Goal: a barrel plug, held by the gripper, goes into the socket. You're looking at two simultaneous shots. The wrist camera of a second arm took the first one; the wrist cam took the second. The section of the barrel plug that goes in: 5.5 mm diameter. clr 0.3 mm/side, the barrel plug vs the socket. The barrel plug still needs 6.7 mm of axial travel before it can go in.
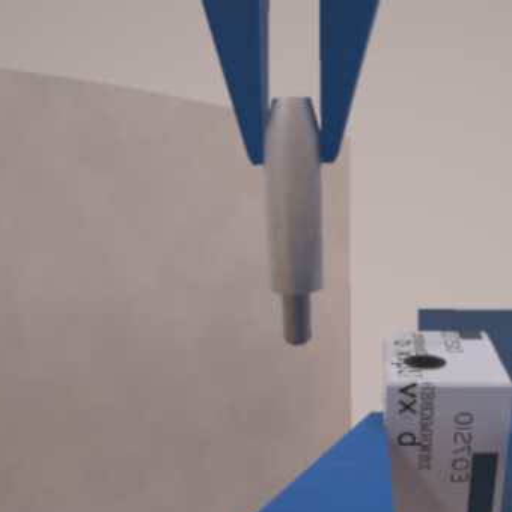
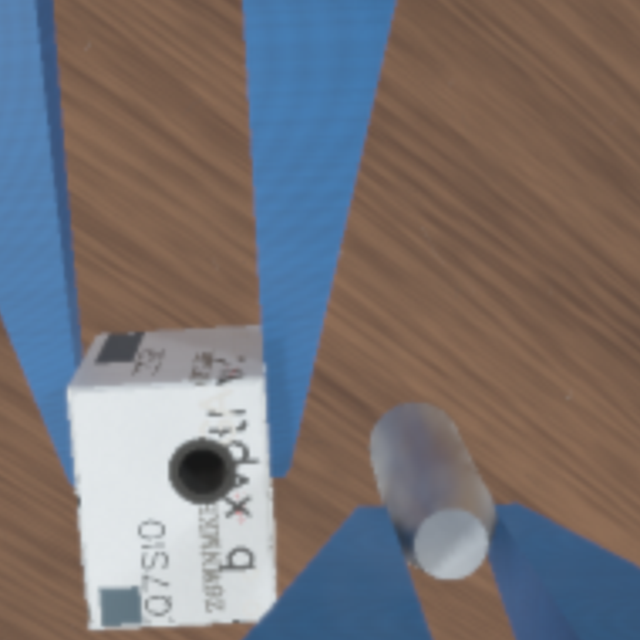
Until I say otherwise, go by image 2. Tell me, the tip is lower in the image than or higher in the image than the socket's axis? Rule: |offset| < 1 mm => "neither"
higher

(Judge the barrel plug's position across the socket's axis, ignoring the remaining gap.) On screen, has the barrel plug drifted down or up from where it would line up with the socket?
Up

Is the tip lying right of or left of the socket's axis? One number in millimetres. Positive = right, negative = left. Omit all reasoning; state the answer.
25.2

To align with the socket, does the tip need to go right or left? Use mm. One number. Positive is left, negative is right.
25.2

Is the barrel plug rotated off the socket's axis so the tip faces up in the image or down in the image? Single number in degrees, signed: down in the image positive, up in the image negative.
0

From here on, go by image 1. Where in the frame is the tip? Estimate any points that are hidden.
[297, 341]

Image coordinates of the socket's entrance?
[425, 362]

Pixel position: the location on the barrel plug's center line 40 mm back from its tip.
[292, 134]

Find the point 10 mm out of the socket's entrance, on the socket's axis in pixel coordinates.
[426, 315]

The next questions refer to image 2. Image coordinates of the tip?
[406, 424]

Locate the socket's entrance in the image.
[202, 471]

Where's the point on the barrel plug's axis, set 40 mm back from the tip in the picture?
[443, 522]

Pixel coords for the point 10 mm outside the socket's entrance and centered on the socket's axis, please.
[199, 494]

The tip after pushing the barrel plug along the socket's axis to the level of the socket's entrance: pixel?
[401, 411]

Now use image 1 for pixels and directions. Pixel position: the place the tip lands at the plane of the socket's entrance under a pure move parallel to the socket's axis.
[298, 373]
